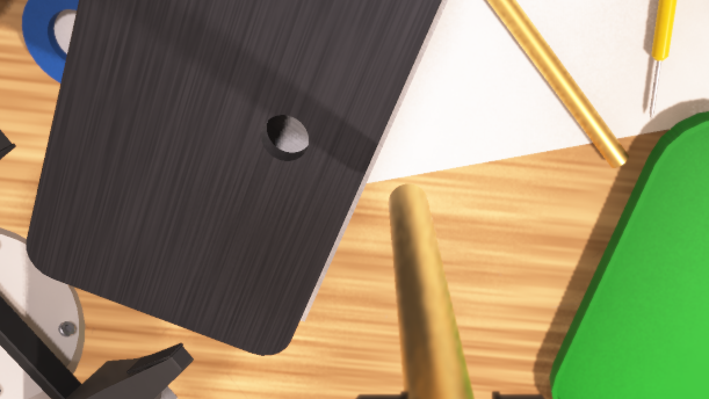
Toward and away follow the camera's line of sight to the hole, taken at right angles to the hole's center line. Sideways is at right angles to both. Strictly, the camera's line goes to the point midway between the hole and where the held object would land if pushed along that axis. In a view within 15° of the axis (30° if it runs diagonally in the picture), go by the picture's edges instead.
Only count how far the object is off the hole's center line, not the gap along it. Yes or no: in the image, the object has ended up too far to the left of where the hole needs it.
No
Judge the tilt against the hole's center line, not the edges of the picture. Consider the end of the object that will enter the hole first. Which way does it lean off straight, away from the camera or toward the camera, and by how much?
Away from the camera, 6.3°
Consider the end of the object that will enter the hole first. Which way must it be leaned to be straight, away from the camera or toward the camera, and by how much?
Toward the camera, 6.3°
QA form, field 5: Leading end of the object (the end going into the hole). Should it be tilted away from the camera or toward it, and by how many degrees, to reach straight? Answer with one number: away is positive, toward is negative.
-6.3°
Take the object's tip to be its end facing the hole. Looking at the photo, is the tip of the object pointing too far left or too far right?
It's pointing too far left.
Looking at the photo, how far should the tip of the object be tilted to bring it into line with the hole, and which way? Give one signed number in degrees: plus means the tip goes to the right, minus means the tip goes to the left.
3.6°
